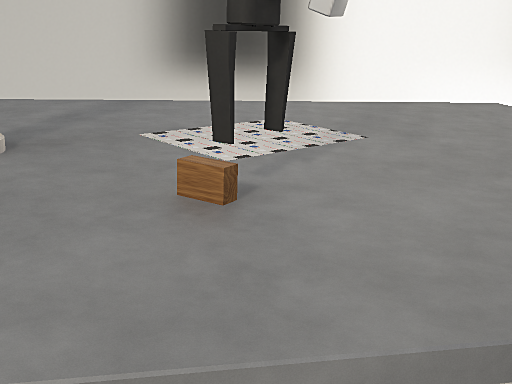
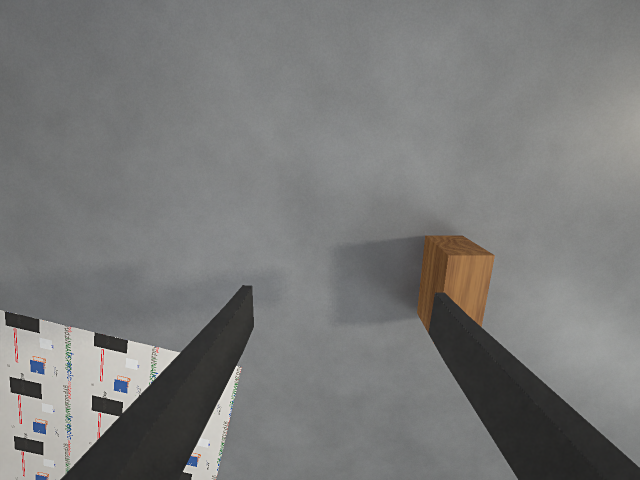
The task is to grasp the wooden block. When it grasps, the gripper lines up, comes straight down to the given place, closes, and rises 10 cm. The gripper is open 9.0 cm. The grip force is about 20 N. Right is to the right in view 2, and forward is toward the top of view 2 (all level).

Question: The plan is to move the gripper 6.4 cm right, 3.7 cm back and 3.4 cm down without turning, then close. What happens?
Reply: It's held firmly, and lifts cleanly.
